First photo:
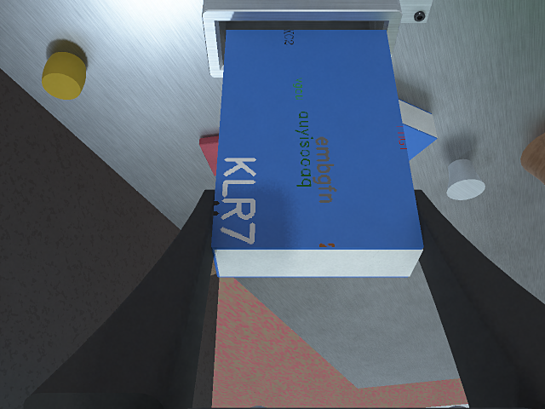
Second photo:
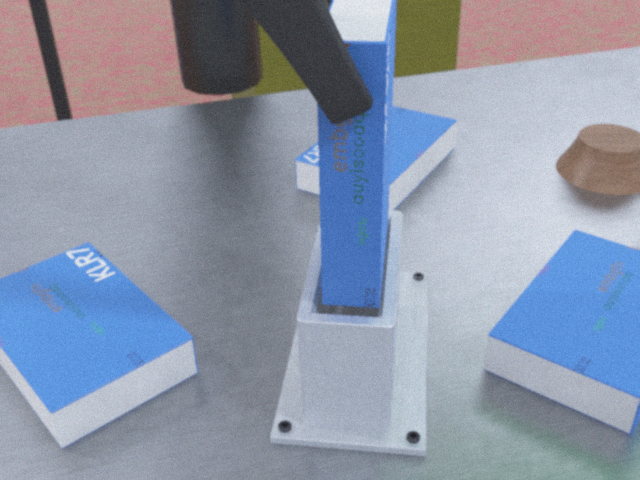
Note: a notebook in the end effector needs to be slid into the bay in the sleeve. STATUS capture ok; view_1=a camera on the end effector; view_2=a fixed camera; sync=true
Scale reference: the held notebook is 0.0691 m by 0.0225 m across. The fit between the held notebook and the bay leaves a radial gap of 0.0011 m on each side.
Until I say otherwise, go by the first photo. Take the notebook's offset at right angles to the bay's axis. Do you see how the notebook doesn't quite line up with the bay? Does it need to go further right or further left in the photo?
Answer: It needs to go further left.
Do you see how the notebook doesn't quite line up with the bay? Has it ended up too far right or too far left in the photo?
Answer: It's ended up too far right.
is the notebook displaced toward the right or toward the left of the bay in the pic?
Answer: toward the right
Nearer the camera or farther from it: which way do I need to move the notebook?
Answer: Nearer the camera.
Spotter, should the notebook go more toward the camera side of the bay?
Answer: Yes
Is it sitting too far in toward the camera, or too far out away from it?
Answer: Too far out away from it
